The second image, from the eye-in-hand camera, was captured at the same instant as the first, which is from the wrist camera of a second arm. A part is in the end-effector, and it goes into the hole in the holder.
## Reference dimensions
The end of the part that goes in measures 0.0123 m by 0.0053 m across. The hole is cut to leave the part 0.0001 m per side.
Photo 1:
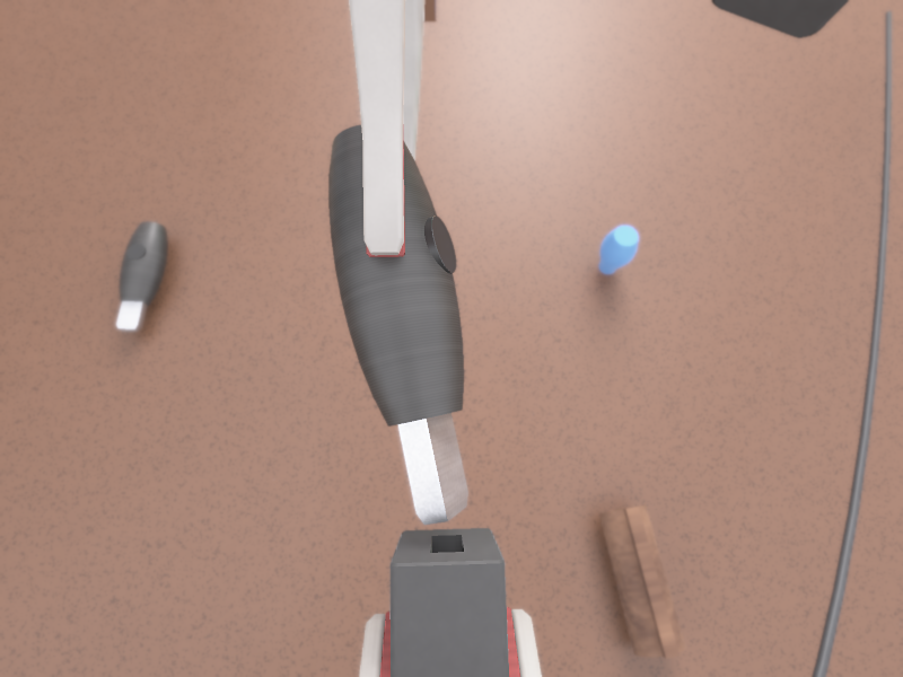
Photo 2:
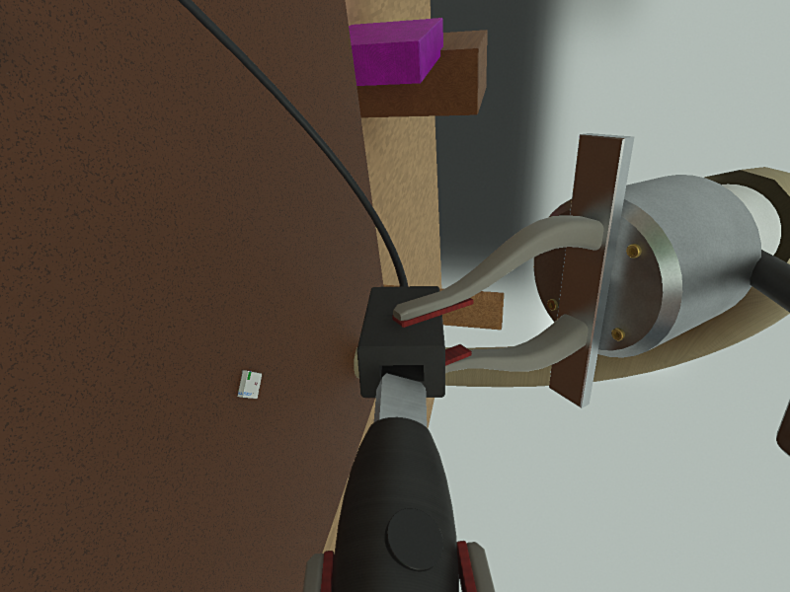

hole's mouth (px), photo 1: [446, 543]
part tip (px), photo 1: [446, 515]
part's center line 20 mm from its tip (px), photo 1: [422, 403]
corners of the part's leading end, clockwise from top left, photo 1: [424, 525], [445, 510], [466, 506], [447, 521]
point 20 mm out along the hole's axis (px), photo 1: [444, 426]
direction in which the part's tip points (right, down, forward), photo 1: [0.21, 0.97, -0.13]
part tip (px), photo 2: [401, 383]
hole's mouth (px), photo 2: [401, 373]
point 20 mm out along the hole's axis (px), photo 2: [398, 420]
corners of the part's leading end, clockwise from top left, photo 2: [386, 373], [420, 382], [415, 392], [381, 383]
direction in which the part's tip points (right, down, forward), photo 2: [0.03, -0.59, 0.81]
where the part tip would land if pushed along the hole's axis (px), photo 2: [401, 373]
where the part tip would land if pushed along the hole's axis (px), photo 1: [447, 543]
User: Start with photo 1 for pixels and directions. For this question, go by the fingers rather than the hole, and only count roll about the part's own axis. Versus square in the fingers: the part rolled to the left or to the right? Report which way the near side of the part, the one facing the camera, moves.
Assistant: left
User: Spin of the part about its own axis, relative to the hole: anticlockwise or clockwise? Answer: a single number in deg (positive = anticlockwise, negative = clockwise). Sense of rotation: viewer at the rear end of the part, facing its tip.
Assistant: -21
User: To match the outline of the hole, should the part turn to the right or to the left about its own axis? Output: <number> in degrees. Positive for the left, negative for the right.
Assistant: -21
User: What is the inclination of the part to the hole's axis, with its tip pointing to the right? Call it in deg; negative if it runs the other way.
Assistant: 11
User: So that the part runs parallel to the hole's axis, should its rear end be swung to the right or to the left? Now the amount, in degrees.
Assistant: right, 11 degrees
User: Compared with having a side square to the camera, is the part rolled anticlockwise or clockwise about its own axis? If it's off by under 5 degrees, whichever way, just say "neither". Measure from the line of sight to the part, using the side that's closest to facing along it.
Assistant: clockwise
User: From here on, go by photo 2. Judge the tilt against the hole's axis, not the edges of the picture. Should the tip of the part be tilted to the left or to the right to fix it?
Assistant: The tip should be tilted to the right.
